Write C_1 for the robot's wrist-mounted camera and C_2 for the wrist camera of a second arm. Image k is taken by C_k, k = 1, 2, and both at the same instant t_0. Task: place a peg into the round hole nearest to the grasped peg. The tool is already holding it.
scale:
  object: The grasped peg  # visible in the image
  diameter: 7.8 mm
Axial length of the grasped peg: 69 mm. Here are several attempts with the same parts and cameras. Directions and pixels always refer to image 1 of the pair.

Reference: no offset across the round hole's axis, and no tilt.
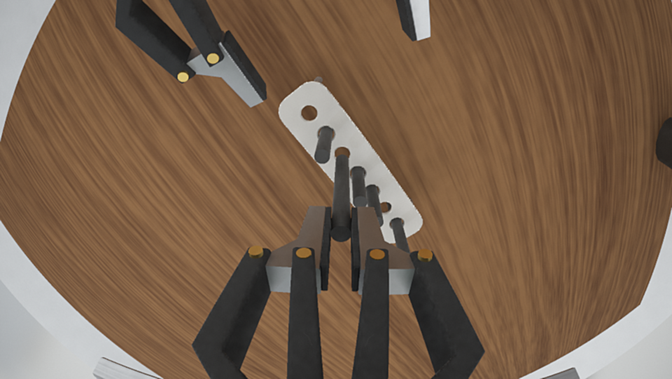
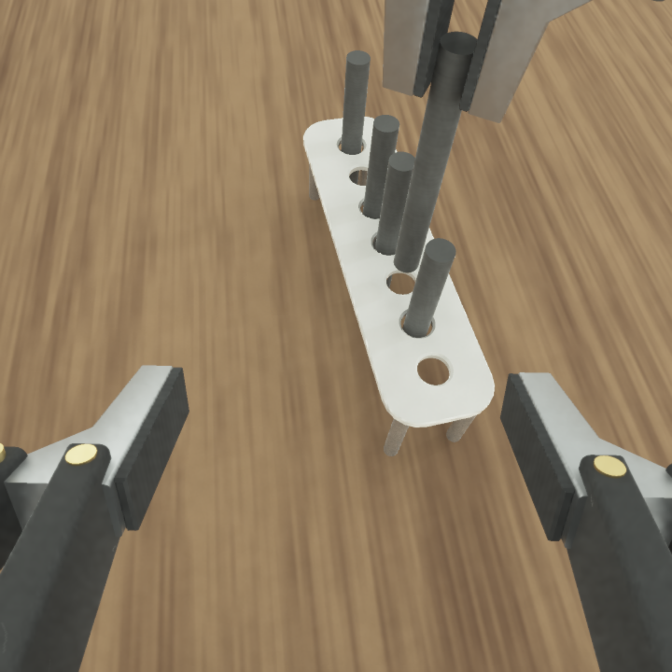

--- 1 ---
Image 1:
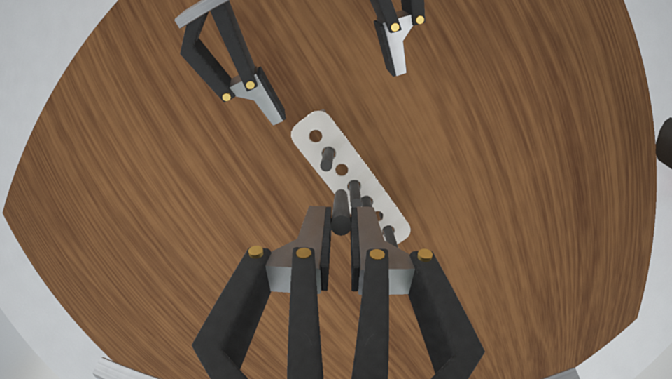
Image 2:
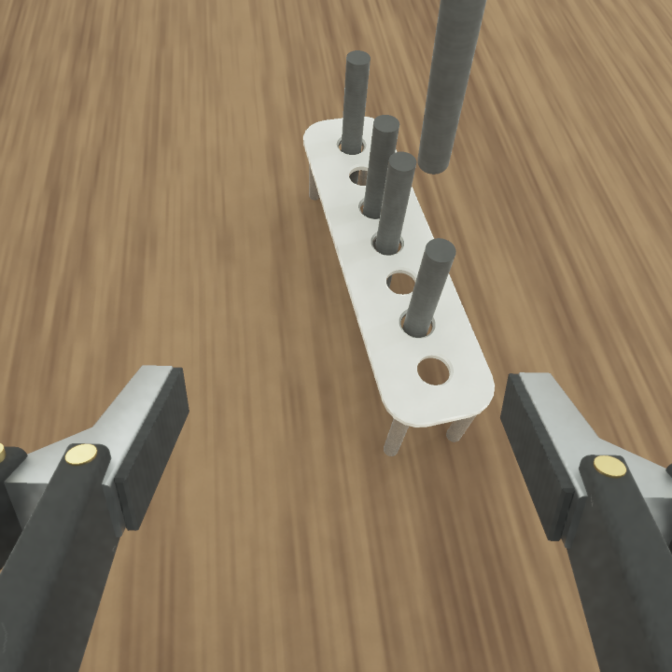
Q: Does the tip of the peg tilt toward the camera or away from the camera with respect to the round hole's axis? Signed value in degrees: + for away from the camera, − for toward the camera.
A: 11.9
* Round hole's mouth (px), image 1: (341, 170)
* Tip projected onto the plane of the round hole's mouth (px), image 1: (341, 173)
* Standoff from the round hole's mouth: 47.5 mm

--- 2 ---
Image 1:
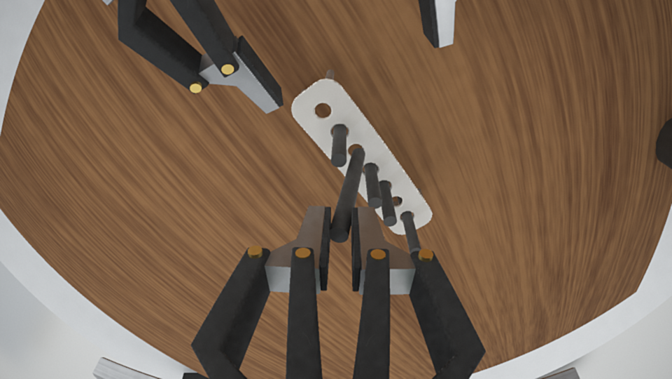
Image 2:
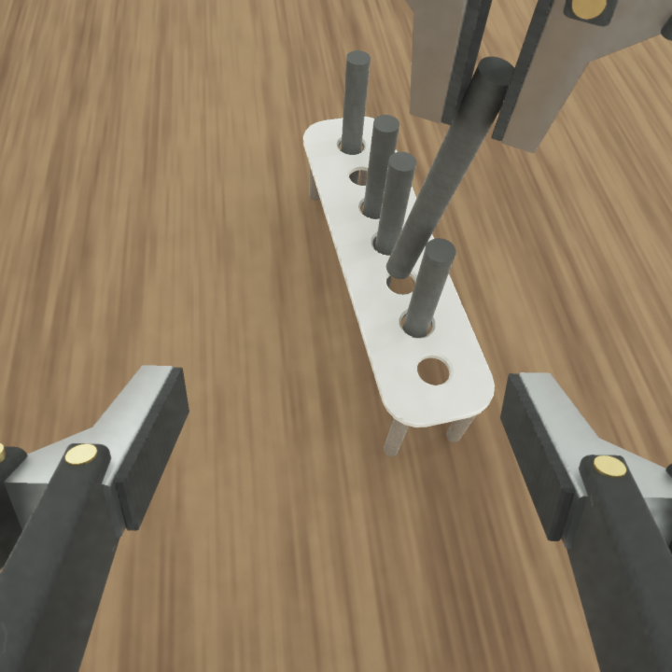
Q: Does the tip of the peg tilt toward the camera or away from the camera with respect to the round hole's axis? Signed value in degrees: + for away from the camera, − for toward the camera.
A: 2.2
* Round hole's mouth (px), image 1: (355, 151)
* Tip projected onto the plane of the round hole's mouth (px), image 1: (358, 146)
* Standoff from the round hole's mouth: 10.2 mm

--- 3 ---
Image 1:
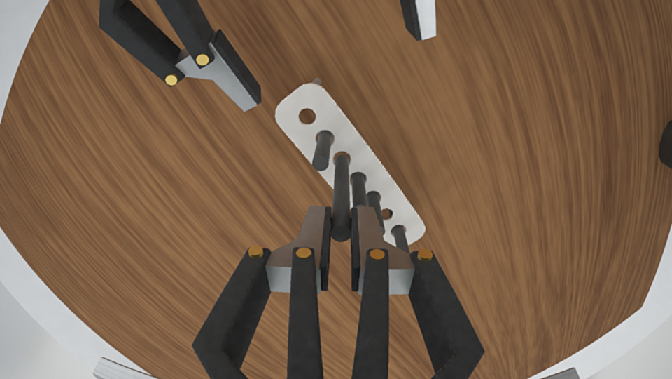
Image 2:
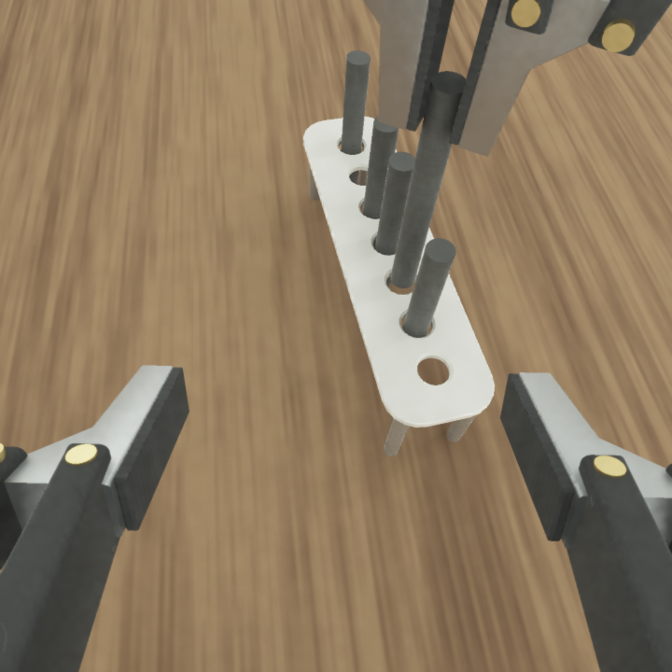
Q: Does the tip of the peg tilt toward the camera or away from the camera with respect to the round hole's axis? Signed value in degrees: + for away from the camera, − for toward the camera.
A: 0.2
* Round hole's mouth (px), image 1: (341, 159)
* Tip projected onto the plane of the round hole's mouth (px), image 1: (341, 160)
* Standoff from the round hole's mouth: 0.7 mm

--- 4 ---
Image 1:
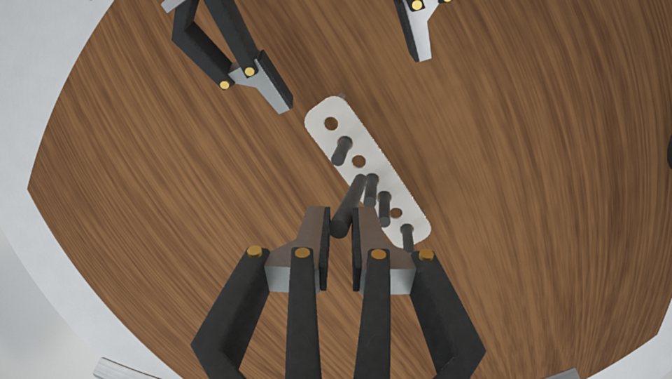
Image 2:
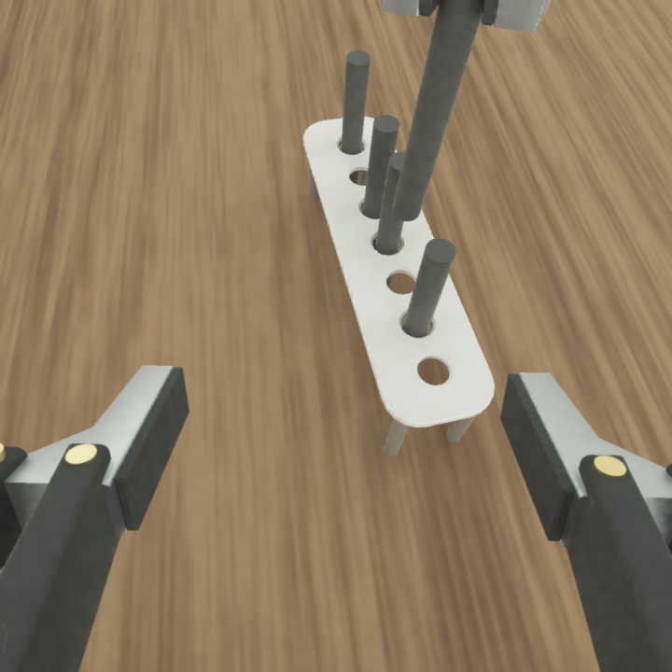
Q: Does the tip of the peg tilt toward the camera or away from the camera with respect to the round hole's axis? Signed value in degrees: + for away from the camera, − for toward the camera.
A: 6.6
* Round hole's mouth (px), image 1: (358, 162)
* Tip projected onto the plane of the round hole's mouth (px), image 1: (363, 163)
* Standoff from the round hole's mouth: 30.2 mm
